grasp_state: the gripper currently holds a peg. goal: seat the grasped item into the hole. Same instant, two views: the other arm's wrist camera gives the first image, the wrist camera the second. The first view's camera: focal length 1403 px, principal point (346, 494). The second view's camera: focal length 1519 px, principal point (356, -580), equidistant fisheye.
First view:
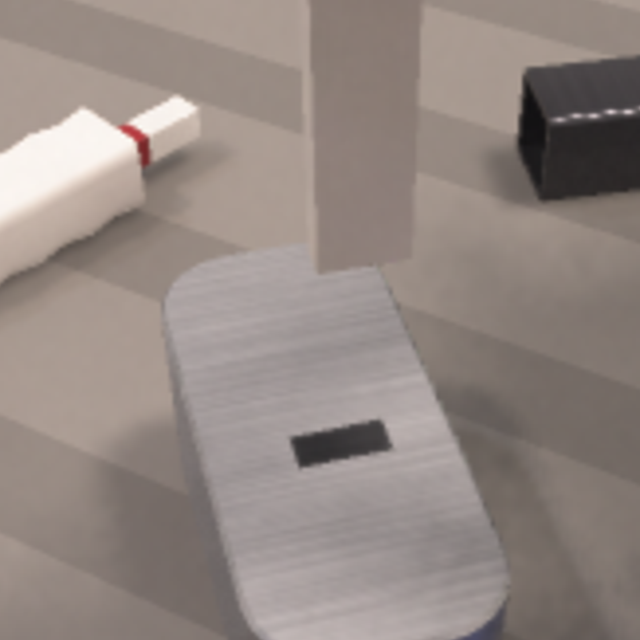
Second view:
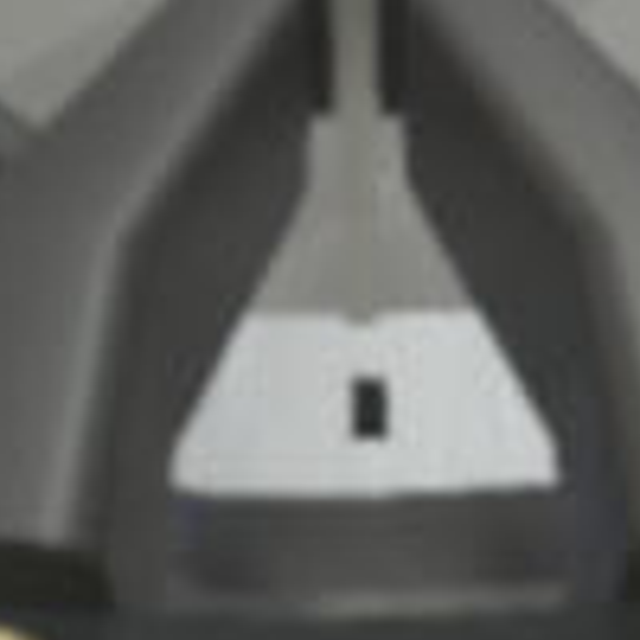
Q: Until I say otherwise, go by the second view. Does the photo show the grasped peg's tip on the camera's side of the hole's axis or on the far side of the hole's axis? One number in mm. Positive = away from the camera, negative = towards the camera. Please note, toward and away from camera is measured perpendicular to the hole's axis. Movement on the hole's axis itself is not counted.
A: -1.8
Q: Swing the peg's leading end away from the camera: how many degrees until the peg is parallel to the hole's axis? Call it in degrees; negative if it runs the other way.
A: 0
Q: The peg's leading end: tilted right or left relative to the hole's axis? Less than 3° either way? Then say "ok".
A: ok
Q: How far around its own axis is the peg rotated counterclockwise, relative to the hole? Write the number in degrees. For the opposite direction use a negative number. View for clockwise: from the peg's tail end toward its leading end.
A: 0
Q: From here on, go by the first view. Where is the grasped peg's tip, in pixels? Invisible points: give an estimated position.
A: (360, 260)
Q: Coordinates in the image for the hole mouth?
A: (341, 443)
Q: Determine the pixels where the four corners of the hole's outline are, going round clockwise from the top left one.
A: (288, 437), (381, 418), (393, 449), (299, 468)
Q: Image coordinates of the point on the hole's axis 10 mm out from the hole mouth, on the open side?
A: (340, 374)
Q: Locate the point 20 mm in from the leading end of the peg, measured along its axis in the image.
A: (360, 66)
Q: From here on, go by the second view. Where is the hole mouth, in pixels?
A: (369, 407)
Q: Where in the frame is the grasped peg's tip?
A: (360, 296)
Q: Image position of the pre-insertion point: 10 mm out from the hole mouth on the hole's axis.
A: (368, 360)
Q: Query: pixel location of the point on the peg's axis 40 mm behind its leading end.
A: (354, 22)
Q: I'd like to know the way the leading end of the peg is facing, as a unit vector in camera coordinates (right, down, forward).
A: [0.01, 0.94, 0.33]
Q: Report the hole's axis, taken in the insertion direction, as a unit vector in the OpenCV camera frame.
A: [0.01, 0.94, 0.33]
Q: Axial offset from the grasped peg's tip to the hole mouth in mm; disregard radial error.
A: 24.8 mm
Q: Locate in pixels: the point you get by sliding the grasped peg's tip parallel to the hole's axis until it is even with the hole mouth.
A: (362, 420)
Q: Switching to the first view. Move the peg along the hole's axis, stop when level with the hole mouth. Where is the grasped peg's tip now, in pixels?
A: (360, 445)
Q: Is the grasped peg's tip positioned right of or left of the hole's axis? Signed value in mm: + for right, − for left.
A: 2.0
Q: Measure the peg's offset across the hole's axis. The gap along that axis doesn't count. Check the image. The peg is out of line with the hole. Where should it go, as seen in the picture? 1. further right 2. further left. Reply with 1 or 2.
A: 2
